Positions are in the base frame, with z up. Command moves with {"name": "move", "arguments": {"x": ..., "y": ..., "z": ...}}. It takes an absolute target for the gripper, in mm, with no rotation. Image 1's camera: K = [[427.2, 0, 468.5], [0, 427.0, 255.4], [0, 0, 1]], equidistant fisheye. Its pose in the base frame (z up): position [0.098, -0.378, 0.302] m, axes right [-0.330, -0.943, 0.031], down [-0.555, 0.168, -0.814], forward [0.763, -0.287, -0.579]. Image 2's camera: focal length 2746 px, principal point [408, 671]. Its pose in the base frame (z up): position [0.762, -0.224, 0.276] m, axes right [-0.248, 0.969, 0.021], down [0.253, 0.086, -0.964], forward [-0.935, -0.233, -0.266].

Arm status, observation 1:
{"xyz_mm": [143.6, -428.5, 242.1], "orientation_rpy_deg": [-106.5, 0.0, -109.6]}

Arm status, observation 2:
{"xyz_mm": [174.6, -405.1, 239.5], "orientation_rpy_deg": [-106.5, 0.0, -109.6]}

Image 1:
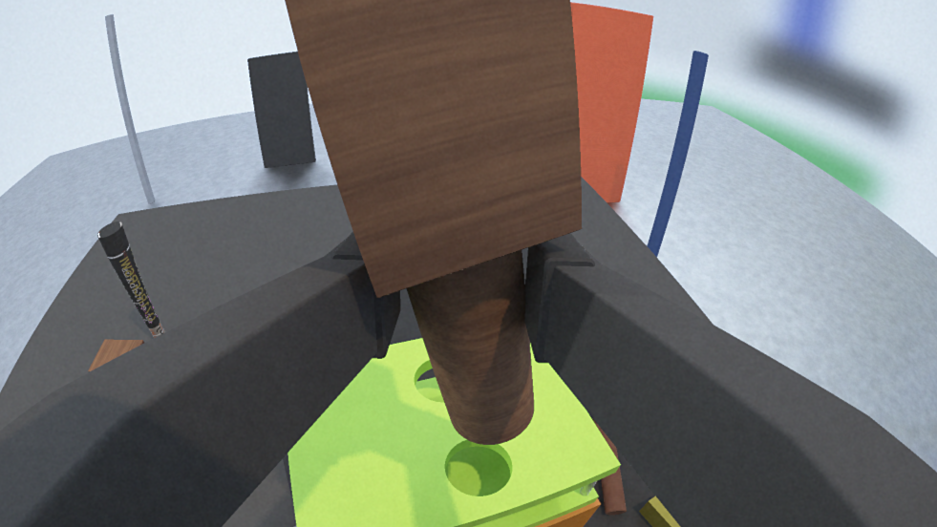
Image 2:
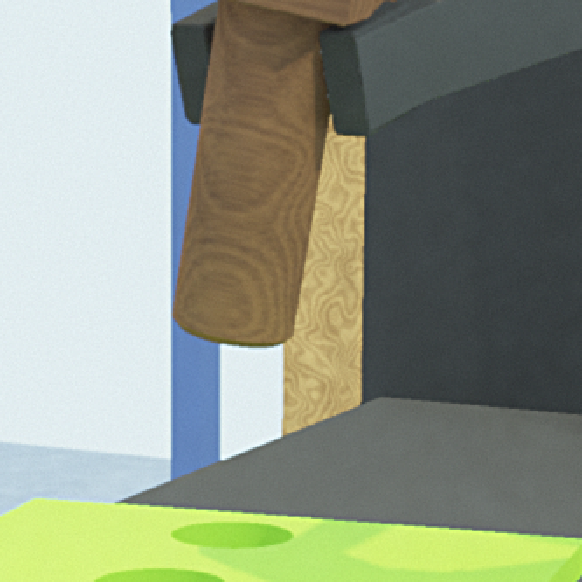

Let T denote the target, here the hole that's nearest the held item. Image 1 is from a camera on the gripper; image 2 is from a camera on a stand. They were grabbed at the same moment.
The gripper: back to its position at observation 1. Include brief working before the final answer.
Now at [174.6, -405.1, 239.5]
Move by [-31.0, -23.4, 2.6]
x: 174.6 - 31.0 = 143.6
y: -405.1 - 23.4 = -428.5
z: 239.5 + 2.6 = 242.1
Answer: {"name": "move", "arguments": {"x": 143.6, "y": -428.5, "z": 242.1}}
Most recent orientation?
[-106.5, 0.0, -109.6]
